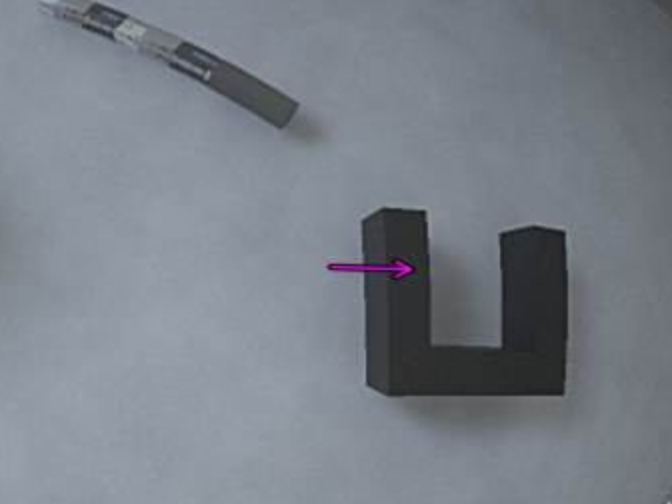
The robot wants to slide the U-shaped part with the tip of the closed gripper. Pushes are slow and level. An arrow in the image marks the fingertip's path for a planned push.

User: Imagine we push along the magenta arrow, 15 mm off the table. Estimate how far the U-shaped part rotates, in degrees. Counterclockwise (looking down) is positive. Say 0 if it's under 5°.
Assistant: -12
